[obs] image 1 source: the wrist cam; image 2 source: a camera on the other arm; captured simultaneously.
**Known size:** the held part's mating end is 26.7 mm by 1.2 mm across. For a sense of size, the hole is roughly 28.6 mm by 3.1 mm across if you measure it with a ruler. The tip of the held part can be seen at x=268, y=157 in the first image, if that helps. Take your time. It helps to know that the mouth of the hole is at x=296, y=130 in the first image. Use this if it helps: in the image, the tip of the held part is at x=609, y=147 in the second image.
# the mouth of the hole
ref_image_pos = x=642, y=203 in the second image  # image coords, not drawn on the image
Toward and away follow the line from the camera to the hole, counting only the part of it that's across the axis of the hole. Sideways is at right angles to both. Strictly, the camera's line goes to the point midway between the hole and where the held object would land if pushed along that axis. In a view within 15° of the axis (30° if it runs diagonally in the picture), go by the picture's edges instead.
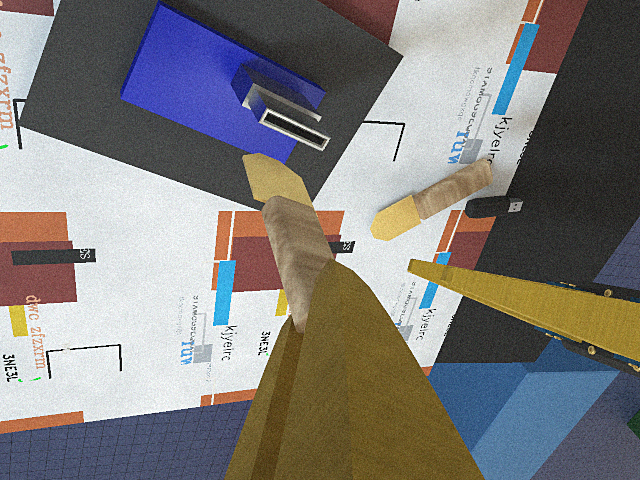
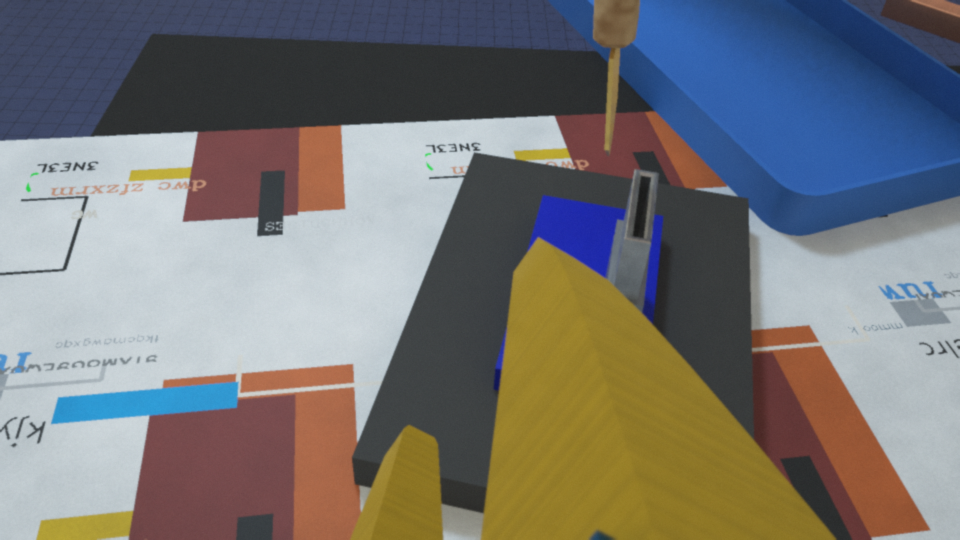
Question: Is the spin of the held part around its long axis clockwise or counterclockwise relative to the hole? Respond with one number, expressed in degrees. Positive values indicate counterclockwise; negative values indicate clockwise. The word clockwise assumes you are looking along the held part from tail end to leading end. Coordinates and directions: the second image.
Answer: 1

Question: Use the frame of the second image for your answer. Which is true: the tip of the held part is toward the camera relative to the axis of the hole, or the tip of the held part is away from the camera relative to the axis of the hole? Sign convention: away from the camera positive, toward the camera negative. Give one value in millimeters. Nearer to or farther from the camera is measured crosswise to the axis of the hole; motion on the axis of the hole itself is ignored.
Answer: 9.4

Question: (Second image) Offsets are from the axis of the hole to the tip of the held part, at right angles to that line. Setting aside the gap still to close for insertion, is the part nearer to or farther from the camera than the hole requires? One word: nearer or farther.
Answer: farther

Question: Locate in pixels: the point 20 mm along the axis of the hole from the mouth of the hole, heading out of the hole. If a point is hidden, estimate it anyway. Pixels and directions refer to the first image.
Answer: x=310, y=151

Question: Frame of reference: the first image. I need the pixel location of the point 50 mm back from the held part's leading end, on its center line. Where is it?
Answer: x=297, y=236

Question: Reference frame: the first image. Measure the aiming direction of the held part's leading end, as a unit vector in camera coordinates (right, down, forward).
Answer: [-0.26, -0.65, 0.72]

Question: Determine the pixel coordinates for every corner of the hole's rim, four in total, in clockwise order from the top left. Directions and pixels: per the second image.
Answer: x=641, y=173, x=651, y=175, x=644, y=236, x=632, y=234

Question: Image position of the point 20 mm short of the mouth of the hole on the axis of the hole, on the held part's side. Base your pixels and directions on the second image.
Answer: x=656, y=144

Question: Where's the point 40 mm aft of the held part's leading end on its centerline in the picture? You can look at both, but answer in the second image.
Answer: x=617, y=13

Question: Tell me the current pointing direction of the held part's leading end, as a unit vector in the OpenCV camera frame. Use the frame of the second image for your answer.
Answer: [0.06, 0.74, 0.67]

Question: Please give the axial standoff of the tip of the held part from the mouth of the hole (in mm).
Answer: 10.4 mm

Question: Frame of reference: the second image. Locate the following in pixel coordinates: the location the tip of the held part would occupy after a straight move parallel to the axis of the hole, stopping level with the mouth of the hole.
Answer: x=604, y=176

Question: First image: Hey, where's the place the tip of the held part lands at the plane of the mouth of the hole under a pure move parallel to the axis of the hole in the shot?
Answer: x=263, y=146

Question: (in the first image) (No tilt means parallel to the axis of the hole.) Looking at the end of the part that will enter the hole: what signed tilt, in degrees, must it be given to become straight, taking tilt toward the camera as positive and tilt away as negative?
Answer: -4°

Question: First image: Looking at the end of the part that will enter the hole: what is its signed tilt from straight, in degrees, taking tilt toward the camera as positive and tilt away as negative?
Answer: 4°
